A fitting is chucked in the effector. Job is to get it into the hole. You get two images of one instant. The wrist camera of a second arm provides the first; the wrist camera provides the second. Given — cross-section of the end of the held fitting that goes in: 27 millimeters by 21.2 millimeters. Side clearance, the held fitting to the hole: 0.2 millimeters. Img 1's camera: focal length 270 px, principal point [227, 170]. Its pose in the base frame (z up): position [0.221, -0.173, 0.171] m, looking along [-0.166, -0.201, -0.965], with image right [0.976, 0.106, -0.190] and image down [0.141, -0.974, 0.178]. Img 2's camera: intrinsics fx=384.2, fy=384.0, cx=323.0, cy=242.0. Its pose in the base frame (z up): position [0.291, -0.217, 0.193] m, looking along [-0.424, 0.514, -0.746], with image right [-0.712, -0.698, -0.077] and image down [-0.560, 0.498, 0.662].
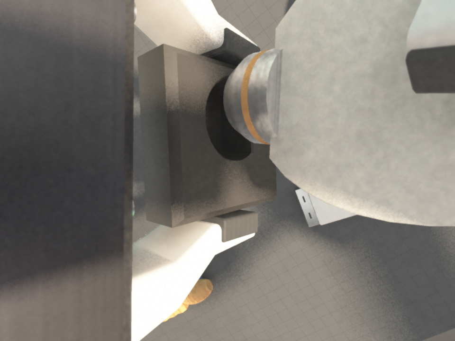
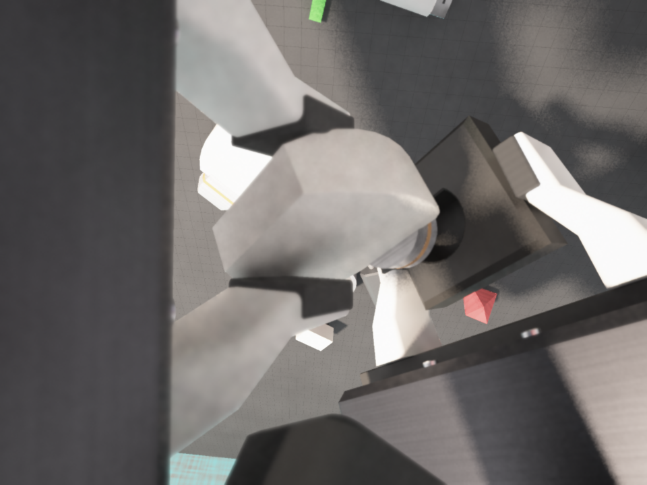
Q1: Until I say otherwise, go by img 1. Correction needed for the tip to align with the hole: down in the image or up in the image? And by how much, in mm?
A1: Down, 6 mm
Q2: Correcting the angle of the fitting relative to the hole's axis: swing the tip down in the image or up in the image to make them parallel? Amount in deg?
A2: Down, 5.3°
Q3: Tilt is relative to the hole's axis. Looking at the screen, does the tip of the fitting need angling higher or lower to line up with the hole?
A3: Lower
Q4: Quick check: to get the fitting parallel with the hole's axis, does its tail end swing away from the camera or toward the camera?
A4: Away
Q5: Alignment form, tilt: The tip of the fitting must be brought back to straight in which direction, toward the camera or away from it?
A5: The tip must be brought back 2.7° toward the camera.
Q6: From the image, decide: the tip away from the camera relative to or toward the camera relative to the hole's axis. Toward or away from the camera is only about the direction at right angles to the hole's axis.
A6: Away
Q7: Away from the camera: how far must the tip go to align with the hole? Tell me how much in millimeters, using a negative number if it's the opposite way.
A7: -2
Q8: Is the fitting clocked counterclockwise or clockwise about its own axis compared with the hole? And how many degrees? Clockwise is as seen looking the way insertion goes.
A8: Counterclockwise, 1.1°
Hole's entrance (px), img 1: [237, 119]
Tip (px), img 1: [246, 100]
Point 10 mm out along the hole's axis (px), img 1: [261, 116]
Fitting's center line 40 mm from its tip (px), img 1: [383, 90]
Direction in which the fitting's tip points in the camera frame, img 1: [-0.71, -0.12, 0.70]
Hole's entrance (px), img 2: [429, 224]
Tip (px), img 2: [411, 231]
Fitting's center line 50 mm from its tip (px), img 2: [315, 220]
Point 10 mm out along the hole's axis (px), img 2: [412, 223]
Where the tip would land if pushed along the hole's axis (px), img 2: [417, 232]
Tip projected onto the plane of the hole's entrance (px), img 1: [237, 102]
